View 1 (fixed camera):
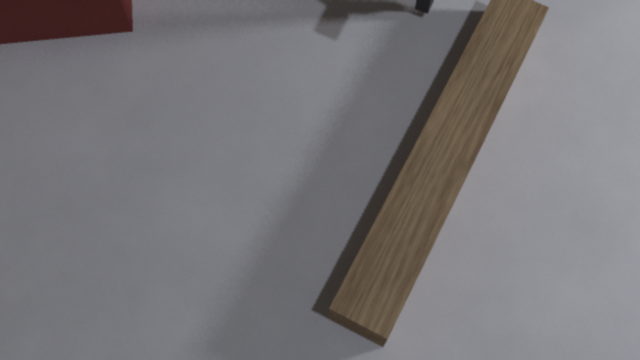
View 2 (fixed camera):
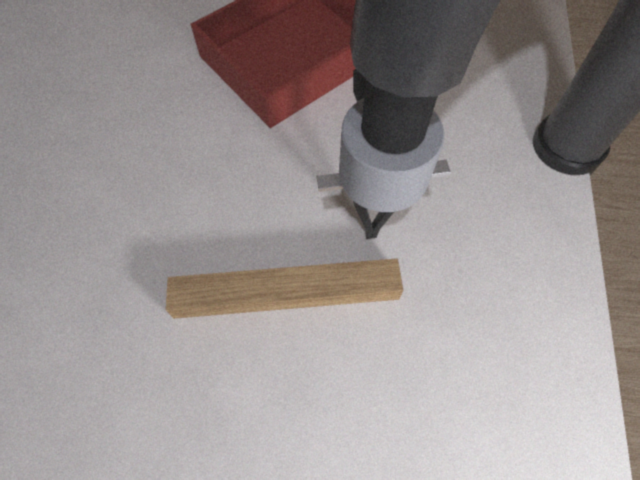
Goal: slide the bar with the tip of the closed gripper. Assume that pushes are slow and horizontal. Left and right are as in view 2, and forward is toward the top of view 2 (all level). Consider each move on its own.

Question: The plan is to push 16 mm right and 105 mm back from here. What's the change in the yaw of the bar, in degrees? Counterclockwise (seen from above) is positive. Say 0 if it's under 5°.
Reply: -25

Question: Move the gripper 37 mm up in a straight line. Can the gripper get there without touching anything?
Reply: Yes.

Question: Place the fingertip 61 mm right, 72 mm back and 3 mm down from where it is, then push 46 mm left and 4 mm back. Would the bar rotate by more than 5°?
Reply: No

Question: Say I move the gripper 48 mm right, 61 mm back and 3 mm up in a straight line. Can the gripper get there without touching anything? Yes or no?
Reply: No

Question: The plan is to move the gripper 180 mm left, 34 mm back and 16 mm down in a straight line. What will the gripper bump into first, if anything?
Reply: The table

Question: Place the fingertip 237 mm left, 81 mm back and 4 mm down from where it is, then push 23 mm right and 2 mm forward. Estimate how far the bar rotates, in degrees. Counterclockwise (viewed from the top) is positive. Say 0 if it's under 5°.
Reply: 0

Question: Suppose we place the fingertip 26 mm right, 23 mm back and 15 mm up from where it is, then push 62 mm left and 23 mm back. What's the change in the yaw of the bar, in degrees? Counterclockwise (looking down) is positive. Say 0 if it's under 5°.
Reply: 0

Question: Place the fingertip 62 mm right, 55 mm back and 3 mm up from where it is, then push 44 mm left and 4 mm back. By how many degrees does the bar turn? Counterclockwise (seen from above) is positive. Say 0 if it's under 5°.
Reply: 0

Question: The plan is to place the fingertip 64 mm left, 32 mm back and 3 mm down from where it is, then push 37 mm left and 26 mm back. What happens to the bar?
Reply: It slides along with almost no turn.

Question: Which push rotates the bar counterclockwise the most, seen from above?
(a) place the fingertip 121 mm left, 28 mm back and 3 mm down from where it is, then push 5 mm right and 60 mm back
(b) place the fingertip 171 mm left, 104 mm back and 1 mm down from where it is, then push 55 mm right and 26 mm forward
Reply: (a)

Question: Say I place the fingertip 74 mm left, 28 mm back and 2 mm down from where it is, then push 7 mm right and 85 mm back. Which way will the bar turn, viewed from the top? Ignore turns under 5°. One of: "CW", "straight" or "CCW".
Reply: CW

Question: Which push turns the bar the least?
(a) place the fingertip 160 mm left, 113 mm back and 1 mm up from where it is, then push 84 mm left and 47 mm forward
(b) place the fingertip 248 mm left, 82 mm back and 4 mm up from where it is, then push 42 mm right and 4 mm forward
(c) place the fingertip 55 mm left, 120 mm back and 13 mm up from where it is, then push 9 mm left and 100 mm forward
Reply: (b)
